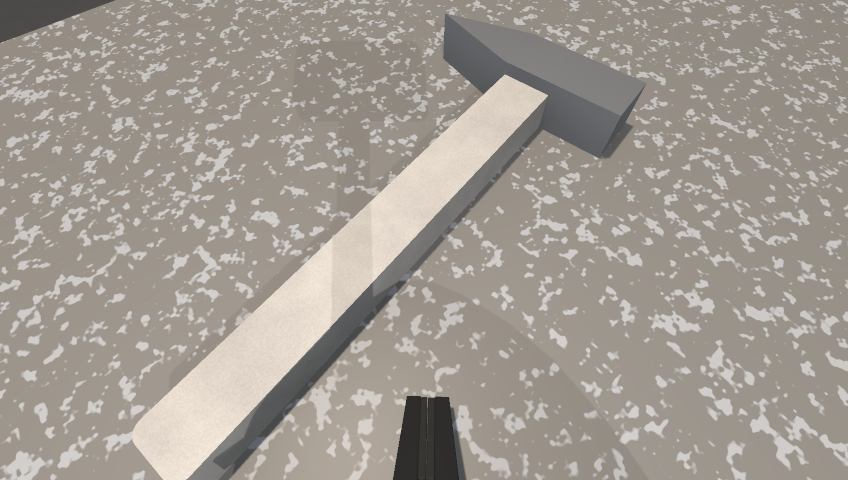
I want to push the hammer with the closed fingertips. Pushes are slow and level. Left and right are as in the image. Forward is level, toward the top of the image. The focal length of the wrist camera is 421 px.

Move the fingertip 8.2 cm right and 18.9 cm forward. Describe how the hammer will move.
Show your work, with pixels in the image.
The push goes from (427, 409) to (562, 76).
In the image, it goes mostly up.
The center of mass is at (529, 99). Projected to the push's height, it's at (528, 103).
The push's line passes right of the center of mass.
Pushing up, right of the center of mass, turns it counterclockwise.
Answer: It slides, and turns counterclockwise by about 25° (seen from above).
